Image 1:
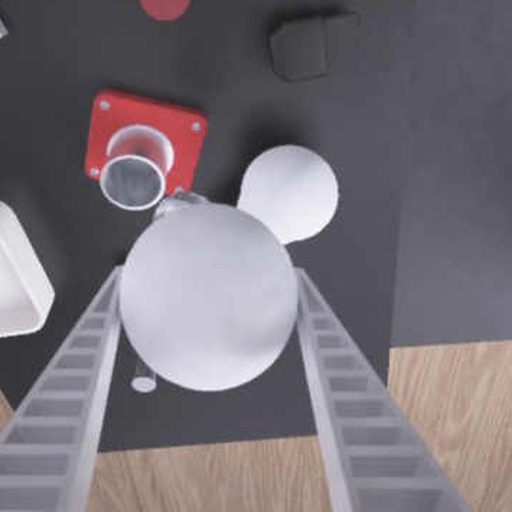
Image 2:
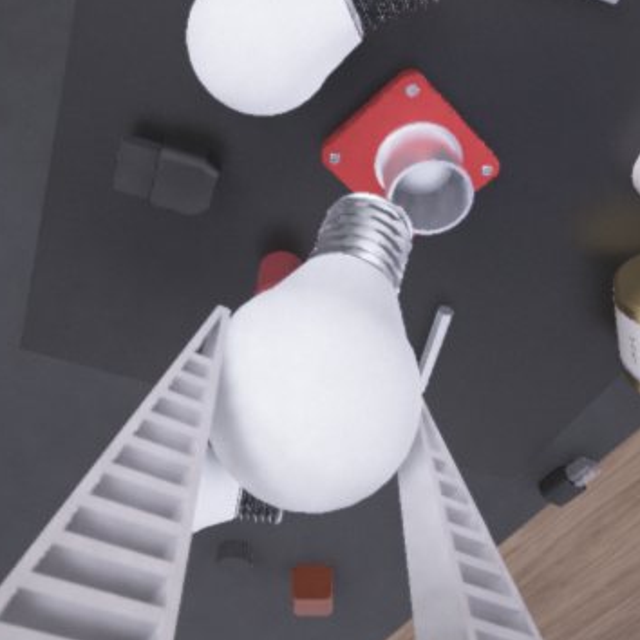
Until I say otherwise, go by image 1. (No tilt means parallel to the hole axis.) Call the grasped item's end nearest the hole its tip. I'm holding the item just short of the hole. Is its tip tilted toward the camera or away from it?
Away from the camera.

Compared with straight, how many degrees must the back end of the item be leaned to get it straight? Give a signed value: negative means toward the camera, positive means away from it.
+19°

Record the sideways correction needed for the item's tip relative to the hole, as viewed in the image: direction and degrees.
Right, 6°

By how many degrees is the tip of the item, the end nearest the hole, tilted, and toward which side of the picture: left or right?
6° to the left

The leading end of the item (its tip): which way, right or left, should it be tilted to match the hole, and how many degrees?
Right, 6°

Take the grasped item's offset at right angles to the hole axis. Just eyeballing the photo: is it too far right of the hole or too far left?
It's too far right.

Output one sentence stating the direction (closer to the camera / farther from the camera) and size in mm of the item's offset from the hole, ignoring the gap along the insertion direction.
The item is 8.6 mm closer to the camera.

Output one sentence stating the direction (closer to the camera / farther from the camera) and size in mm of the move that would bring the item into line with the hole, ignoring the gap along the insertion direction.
Move it 8.6 mm farther from the camera.

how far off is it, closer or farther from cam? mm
closer, 8.6 mm
